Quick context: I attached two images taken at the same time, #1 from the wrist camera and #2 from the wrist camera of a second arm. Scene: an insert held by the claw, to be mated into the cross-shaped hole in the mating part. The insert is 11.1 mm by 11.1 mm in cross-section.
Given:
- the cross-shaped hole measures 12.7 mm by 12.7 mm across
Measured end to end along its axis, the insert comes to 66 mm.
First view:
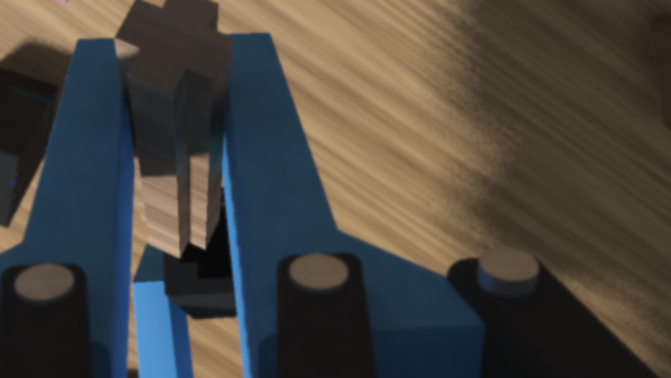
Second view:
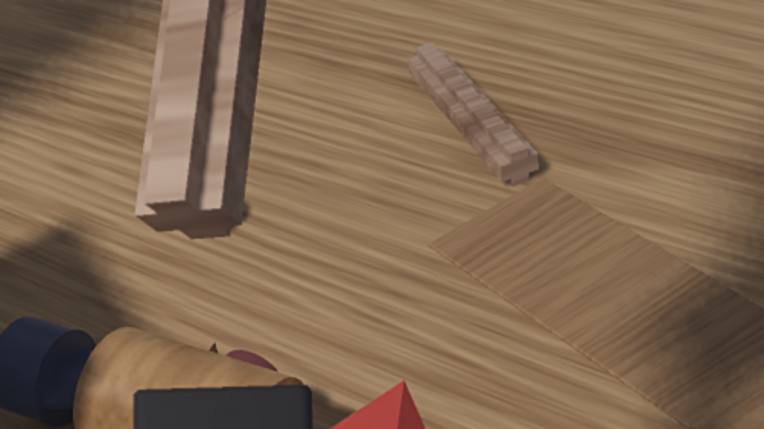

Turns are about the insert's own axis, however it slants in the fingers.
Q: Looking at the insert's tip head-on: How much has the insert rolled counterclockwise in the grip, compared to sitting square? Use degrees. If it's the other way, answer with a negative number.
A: 27

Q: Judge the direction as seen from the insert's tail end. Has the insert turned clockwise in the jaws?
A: yes

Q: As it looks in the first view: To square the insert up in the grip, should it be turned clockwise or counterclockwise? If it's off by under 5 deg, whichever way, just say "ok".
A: counterclockwise
